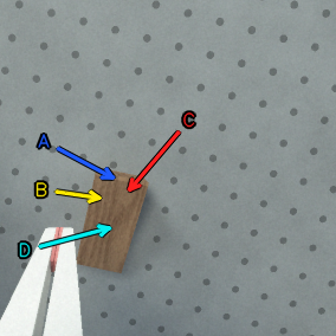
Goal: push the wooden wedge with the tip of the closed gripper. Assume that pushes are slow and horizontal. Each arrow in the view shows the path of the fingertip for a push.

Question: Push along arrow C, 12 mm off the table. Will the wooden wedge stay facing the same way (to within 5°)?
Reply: Yes.
